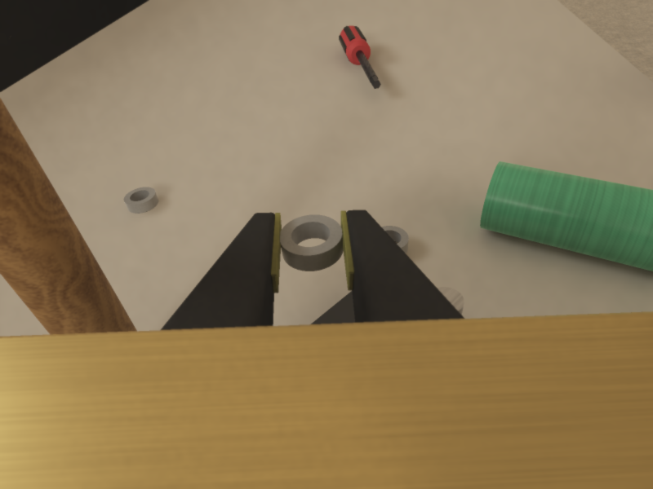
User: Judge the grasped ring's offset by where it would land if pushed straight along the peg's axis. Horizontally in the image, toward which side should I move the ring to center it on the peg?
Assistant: The right.

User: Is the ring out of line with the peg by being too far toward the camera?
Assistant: No

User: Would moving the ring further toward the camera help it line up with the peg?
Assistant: Yes
